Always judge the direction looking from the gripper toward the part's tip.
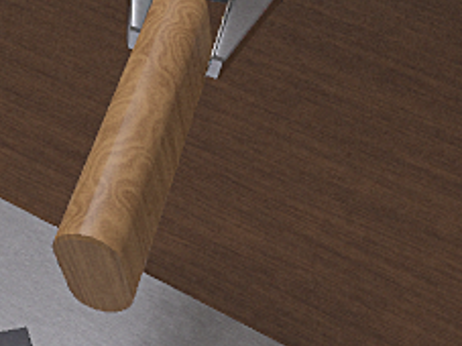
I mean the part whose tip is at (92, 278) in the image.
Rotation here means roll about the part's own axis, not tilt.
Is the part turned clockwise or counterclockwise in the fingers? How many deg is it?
20 degrees clockwise

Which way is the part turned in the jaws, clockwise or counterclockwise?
clockwise
